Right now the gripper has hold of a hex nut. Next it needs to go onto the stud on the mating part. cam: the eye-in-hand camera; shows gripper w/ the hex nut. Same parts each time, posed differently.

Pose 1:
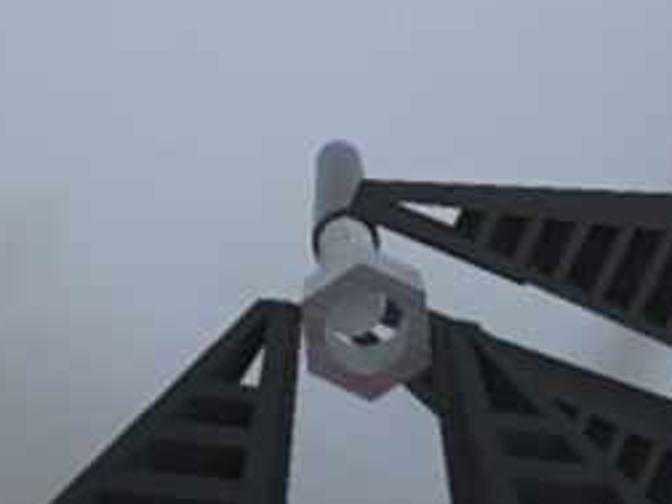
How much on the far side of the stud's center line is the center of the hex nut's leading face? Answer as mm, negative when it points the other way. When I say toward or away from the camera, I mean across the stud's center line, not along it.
-1.2
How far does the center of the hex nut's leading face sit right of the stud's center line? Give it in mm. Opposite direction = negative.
1.7
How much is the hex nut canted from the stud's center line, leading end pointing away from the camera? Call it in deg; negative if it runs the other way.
-2.5
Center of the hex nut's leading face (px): (364, 308)
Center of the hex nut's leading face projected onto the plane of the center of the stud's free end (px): (362, 294)
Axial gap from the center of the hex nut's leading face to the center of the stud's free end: 5.9 mm

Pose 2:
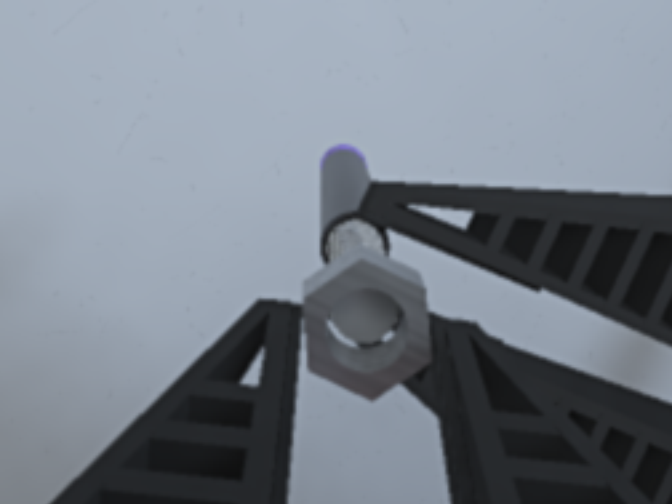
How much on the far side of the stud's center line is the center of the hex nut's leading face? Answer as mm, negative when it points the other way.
0.0
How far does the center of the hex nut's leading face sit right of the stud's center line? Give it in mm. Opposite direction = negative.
0.0
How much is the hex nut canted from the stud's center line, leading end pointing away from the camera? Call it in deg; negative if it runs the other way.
0.0
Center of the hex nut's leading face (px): (363, 309)
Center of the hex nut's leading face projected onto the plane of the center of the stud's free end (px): (363, 308)
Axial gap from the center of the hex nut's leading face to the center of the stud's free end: 0.1 mm

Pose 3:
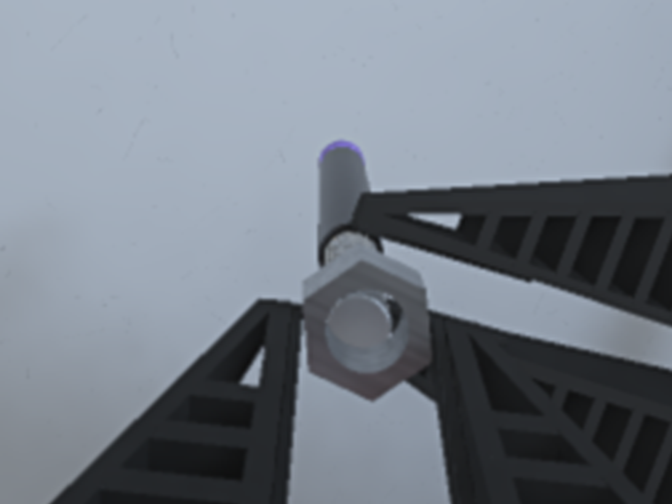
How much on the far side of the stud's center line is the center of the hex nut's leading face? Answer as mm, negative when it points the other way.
-5.6
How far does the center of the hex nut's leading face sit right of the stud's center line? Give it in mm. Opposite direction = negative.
1.0
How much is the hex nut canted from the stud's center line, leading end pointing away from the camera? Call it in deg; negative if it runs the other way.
1.1
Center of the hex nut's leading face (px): (363, 308)
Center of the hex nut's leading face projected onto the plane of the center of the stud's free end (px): (361, 289)
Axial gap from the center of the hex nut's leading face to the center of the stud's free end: 7.9 mm
